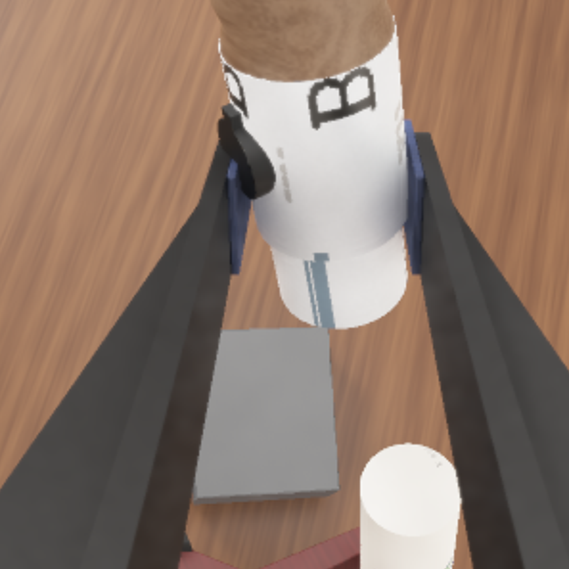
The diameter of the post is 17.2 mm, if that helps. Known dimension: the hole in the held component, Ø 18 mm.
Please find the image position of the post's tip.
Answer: [410, 488]
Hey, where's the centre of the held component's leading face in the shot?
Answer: [343, 281]
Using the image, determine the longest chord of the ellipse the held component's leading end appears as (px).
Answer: 127
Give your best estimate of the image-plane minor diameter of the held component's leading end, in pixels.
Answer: 91
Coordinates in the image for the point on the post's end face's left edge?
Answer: [360, 486]
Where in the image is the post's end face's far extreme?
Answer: [409, 443]
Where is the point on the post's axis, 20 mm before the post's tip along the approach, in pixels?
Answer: [414, 419]
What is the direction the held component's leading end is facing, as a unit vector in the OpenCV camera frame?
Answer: [0.11, 0.79, 0.61]
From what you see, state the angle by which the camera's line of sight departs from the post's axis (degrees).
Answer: 30
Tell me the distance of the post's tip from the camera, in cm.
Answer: 17.0 cm
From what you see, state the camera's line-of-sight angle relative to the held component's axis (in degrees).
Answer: 45
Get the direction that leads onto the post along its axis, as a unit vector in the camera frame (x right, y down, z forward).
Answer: [0.03, 0.76, 0.65]
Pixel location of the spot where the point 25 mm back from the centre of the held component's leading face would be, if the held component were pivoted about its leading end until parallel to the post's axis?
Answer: [341, 169]
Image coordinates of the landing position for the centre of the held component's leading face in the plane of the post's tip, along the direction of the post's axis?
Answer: [345, 385]
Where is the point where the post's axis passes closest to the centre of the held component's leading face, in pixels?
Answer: [416, 385]
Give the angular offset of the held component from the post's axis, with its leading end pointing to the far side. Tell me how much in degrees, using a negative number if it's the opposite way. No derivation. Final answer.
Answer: -2
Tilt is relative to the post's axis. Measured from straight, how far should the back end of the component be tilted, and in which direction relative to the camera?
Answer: 2°, toward the camera
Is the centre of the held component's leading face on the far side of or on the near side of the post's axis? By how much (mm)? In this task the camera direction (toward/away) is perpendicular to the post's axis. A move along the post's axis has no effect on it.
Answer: 21 mm to the far side
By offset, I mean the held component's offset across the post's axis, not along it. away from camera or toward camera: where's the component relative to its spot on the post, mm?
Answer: away from camera, 21 mm
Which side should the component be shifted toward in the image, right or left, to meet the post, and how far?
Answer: Right, 12 mm
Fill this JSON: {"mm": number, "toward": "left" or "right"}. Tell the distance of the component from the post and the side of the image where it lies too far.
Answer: {"mm": 12, "toward": "left"}
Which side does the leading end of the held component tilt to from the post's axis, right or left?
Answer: Right
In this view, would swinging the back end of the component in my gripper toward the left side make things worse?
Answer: Yes
